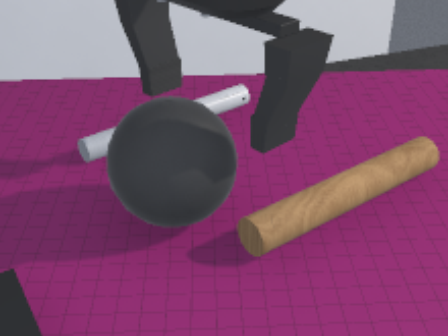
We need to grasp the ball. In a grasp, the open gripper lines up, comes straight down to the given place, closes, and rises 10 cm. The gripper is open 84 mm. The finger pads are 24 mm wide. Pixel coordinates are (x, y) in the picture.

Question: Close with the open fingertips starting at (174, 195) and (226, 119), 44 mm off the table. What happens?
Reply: It's held firmly, and lifts cleanly.
